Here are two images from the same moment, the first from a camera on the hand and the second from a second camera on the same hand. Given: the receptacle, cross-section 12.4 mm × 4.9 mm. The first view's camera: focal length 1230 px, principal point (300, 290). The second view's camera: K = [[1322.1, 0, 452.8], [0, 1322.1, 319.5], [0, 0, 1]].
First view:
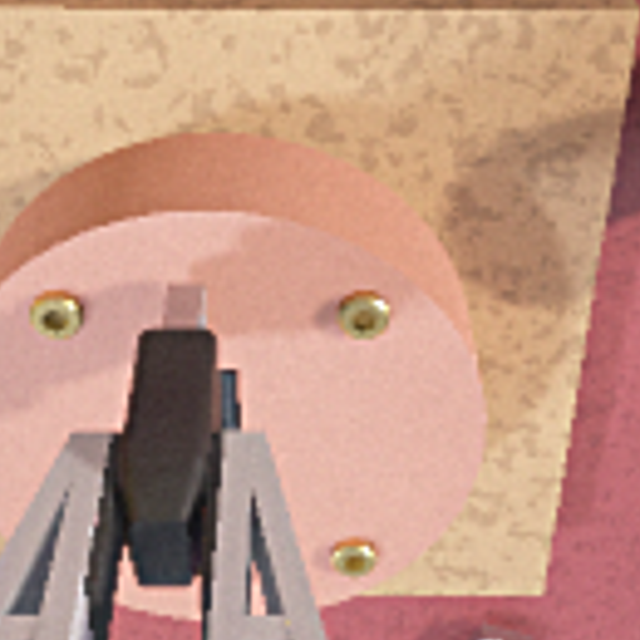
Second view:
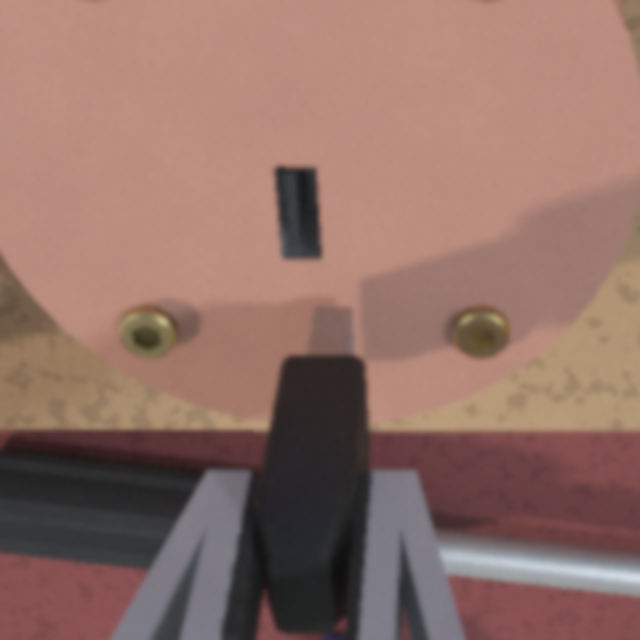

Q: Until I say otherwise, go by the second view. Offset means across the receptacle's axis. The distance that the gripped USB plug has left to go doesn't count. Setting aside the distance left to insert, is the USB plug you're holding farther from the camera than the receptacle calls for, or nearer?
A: Farther
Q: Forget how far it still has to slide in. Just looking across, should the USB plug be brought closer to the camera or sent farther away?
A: closer
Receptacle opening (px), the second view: (298, 214)
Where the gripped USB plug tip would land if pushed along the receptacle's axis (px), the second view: (337, 333)
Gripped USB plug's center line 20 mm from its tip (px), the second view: (321, 457)
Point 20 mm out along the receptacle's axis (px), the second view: (279, 314)
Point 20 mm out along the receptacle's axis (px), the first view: (214, 508)
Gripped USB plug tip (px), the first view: (188, 320)
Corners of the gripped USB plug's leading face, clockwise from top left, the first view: (167, 281), (203, 281), (207, 357), (173, 357)
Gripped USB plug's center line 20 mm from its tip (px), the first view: (176, 423)
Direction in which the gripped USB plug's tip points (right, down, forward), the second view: [0.01, -0.57, 0.82]
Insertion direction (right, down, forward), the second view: [0.00, -0.57, 0.82]
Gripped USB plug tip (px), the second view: (335, 347)
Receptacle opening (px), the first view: (222, 404)
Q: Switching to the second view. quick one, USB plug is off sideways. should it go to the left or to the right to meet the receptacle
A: to the left
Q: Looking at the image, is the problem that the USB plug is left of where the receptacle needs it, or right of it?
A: It's right of it.
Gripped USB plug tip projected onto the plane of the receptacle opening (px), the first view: (190, 307)
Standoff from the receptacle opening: 3 mm
